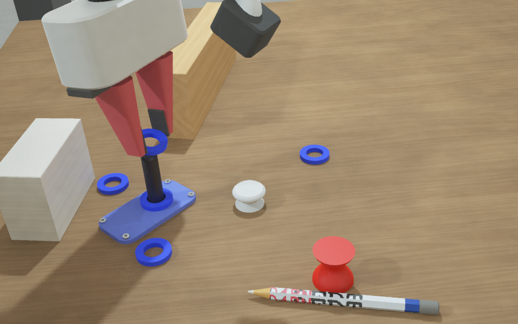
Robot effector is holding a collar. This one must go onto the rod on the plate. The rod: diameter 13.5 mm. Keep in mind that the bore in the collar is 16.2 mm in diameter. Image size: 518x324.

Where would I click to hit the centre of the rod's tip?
(148, 154)

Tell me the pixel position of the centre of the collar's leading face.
(150, 143)

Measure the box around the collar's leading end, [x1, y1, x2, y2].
[132, 132, 167, 155]

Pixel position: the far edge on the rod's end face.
(148, 151)

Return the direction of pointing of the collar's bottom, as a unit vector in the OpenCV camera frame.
[-0.16, 0.72, 0.68]

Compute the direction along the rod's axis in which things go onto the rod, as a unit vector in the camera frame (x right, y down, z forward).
[0.05, 0.83, 0.56]

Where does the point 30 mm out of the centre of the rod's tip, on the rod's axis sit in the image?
(143, 123)

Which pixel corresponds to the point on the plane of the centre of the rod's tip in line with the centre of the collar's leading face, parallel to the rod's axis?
(151, 149)

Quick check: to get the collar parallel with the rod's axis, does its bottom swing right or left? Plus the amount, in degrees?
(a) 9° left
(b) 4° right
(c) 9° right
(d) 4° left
c

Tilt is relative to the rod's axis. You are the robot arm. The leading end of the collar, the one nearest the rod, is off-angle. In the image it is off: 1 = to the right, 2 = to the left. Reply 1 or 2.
2

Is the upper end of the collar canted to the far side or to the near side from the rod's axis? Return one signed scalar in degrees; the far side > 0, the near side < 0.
-12

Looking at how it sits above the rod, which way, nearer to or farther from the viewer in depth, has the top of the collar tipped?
Toward the viewer

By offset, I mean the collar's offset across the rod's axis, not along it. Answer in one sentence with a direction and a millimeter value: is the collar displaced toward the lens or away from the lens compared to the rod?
It is displaced 7.1 mm away from the lens.

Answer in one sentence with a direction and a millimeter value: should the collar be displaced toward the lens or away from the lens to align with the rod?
It should be displaced 7.1 mm toward the lens.

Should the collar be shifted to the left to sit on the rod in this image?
Yes

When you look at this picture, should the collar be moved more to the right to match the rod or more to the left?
left
